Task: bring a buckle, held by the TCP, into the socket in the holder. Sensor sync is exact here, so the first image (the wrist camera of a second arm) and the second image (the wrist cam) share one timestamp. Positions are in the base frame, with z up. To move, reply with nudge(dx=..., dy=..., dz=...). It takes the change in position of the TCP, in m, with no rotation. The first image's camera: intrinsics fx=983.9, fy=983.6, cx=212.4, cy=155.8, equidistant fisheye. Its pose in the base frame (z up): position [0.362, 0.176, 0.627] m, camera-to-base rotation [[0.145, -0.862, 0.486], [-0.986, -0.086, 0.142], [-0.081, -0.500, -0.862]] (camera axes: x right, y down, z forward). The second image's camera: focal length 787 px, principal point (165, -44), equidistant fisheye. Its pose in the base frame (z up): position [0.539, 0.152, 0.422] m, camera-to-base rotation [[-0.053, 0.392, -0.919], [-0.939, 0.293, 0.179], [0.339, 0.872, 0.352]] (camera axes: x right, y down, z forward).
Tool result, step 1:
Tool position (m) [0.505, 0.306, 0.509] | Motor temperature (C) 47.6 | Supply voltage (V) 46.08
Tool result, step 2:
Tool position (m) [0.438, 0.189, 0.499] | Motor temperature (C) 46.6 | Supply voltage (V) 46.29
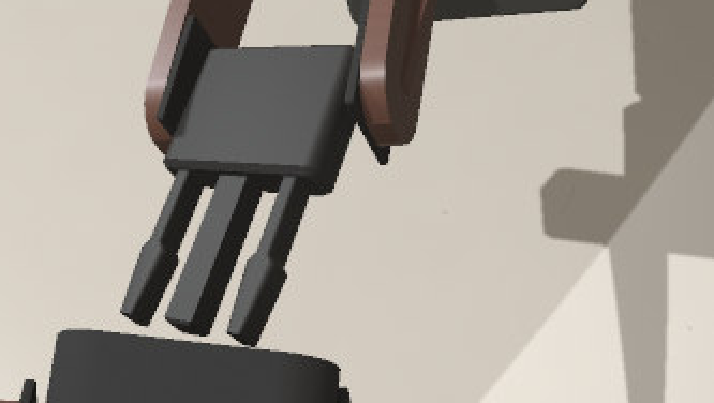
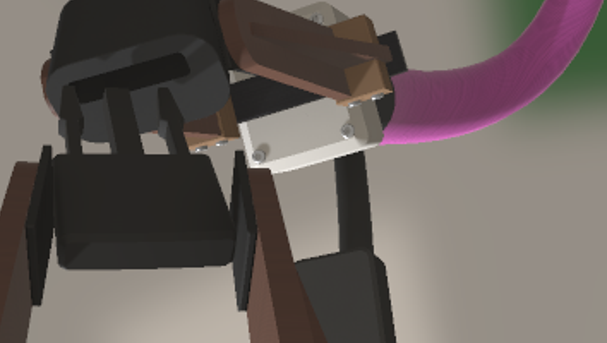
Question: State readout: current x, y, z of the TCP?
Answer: [0.438, 0.189, 0.499]
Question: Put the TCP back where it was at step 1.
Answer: nudge(dx=0.067, dy=0.117, dz=0.010)
